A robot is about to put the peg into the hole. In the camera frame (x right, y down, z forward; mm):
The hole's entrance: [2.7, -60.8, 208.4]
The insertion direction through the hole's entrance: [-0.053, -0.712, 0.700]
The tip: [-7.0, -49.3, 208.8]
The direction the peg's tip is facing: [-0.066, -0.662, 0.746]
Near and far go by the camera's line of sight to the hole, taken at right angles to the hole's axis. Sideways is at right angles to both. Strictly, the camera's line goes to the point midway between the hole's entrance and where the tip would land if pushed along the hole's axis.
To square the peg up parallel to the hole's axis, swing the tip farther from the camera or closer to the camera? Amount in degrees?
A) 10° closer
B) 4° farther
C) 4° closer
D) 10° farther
C

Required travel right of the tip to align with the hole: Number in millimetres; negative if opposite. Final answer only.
10.7

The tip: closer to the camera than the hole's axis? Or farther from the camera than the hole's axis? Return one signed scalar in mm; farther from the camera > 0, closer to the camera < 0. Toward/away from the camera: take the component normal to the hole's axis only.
7.6

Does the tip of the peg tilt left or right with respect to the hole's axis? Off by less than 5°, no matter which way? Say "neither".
neither
